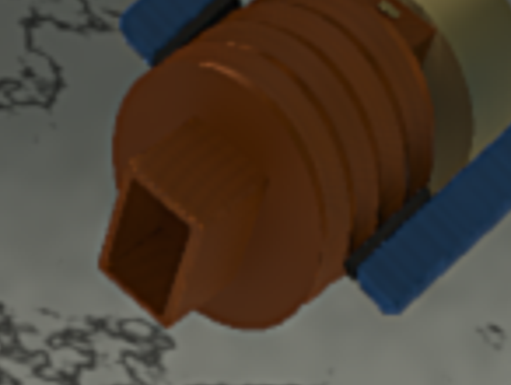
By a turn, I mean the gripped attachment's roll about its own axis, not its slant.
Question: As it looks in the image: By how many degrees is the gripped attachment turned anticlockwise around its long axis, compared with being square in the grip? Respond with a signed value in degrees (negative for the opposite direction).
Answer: +9.3
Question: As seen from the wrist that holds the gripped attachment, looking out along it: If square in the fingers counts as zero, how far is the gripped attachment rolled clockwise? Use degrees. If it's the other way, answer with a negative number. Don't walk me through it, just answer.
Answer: +9.3
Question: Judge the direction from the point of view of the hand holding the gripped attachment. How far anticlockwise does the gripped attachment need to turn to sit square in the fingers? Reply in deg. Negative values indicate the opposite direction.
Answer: +9.3
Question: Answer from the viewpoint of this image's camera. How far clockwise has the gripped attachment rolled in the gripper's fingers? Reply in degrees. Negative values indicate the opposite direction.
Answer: -9.3
